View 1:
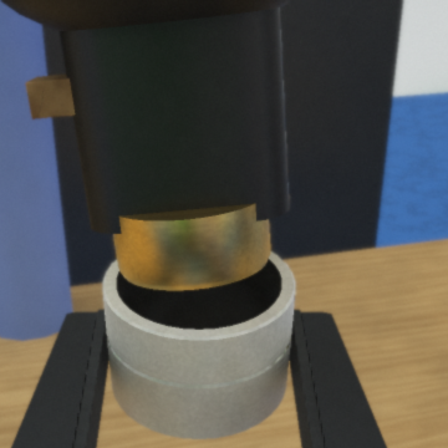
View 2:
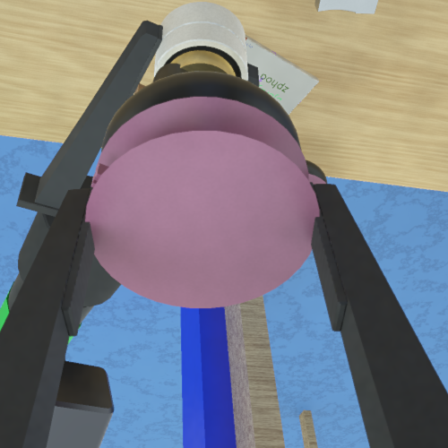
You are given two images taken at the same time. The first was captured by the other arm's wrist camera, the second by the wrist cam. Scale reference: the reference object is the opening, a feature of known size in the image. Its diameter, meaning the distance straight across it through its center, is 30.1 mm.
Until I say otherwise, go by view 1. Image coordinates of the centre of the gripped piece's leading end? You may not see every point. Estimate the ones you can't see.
(194, 263)

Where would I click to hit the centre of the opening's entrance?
(199, 279)

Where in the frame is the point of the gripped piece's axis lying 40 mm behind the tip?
(169, 22)

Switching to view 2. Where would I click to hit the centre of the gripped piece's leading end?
(199, 84)

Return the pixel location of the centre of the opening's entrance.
(201, 79)

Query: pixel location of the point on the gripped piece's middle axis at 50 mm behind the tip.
(201, 160)

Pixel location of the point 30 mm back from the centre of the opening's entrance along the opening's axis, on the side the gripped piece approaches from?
(200, 138)

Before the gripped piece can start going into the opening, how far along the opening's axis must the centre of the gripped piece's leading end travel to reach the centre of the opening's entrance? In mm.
3.3 mm

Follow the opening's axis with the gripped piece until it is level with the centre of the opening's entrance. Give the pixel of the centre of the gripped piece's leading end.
(199, 78)

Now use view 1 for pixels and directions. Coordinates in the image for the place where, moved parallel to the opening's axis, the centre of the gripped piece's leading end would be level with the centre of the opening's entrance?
(194, 279)

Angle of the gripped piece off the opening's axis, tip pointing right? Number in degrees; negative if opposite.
6

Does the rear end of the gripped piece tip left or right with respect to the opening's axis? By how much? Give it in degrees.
Left, 6°

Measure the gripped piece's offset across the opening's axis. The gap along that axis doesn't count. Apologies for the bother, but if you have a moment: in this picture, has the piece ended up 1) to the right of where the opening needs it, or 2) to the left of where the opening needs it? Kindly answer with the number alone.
2

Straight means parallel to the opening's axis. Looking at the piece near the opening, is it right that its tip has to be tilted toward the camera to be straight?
No

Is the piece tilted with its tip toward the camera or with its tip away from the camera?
It's tilted 13° with its tip toward the camera.
